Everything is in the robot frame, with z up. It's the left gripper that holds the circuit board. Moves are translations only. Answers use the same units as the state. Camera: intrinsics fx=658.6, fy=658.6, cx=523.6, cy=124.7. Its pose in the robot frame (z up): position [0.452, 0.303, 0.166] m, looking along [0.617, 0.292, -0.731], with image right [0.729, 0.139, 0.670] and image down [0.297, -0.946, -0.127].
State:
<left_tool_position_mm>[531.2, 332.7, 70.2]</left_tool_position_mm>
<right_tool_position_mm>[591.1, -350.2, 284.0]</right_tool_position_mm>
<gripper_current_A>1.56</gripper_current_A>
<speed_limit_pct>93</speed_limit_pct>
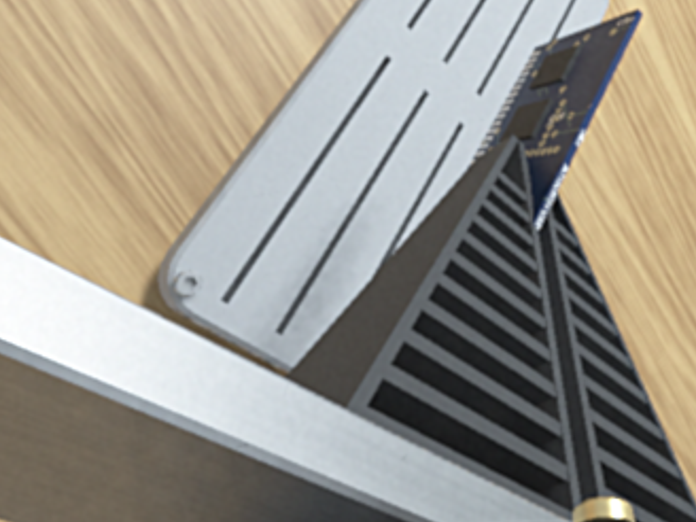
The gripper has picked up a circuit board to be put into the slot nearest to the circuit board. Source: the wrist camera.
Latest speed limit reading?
93%
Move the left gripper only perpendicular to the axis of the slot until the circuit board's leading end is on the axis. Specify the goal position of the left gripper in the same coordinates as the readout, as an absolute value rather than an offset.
[531.7, 331.1, 70.2]
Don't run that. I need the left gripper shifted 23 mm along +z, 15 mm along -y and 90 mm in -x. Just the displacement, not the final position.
[-90.0, -15.0, 23.0]
